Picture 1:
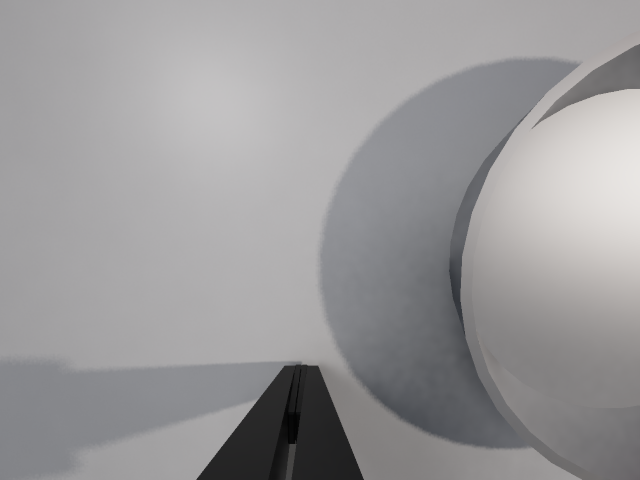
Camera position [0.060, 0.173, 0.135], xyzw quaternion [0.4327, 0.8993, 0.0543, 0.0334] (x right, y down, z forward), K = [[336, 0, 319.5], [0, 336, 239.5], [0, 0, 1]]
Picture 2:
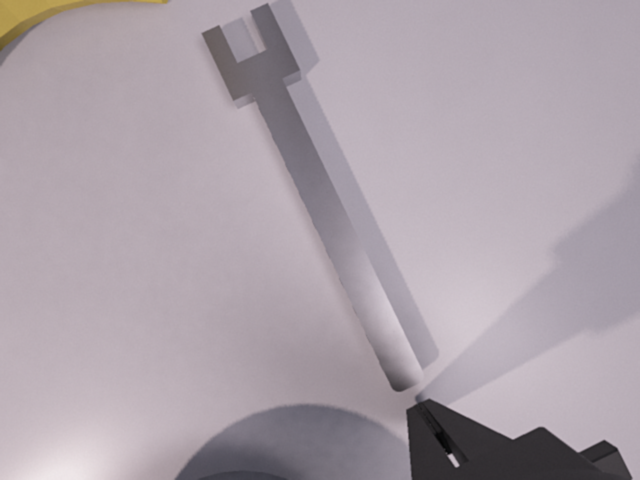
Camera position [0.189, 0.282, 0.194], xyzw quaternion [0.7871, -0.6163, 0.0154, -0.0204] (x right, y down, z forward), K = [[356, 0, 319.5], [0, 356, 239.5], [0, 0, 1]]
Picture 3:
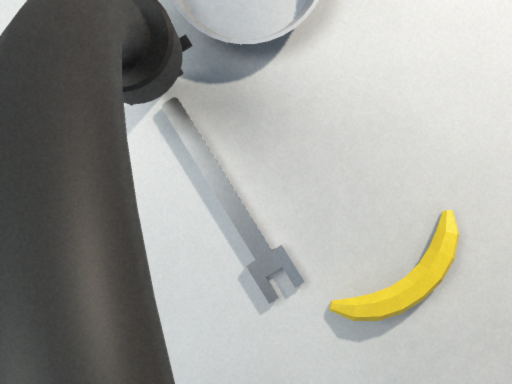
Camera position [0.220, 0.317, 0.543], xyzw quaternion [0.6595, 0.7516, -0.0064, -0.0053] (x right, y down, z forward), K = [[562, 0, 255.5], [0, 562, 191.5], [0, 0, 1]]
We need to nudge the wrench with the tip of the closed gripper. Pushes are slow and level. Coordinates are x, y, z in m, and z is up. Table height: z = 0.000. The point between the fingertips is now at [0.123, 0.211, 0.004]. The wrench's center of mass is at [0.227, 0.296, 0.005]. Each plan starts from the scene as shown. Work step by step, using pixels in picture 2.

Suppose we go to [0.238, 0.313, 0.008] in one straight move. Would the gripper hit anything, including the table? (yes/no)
Path of the gripper's tip: [421, 413] to [286, 153]
Height above the table: 0.004 m to 0.008 m
After 0.012 m, a finger hits the wrench at [415, 383].
Answer: yes

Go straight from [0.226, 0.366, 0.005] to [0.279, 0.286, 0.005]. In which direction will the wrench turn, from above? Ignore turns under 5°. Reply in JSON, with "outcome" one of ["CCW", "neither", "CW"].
Center of mass: [312, 182]
Path: [185, 152] to [354, 94]
Looking along the push, its line passes 0.038 m left of the center of mass.
Pushing on the left turns it clockwise.
Answer: {"outcome": "CW"}

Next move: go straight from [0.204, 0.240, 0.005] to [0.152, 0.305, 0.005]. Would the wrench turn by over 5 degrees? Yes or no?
Center of mass: [312, 182]
Path: [403, 248] to [262, 315]
Looking along the push, its line passes 0.053 m left of the center of mass.
Pushing on the left turns it clockwise.
Answer: Yes

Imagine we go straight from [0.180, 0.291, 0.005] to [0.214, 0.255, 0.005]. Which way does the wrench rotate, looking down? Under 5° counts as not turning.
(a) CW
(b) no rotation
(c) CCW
Center of mass: [312, 182]
Path: [299, 269] to [381, 224]
Looking along the push, its line passes 0.037 m right of the center of mass.
Pushing on the right turns it counterclockwise.
Answer: c
